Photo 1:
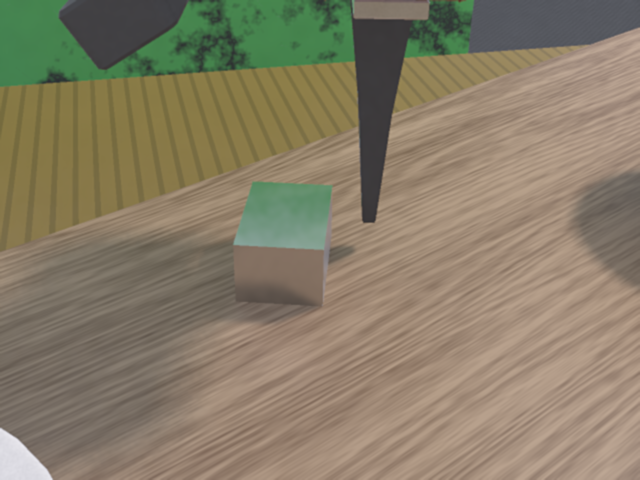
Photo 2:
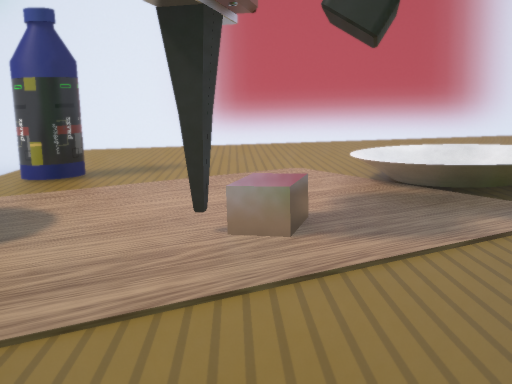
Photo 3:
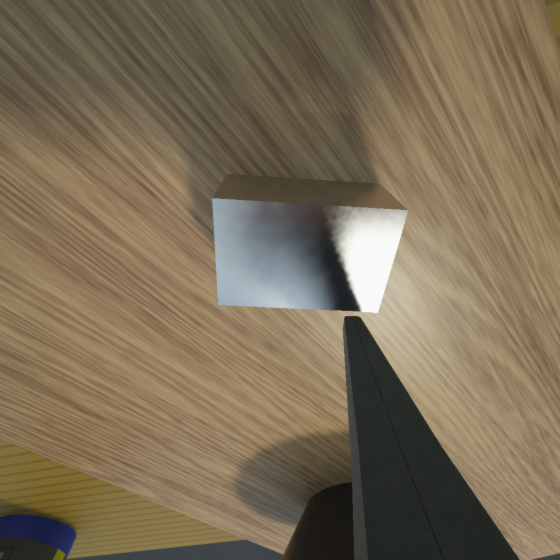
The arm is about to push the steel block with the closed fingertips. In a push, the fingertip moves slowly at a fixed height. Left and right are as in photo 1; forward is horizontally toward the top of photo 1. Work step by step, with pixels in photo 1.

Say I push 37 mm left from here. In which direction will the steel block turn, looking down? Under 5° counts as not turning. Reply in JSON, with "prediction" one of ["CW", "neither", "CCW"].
Center of mass: (286, 241)
Path: (368, 220) to (285, 218)
Looking along the push, its line passes 21 mm right of the center of mass.
Pushing on the right turns it counterclockwise.
Answer: {"prediction": "CCW"}
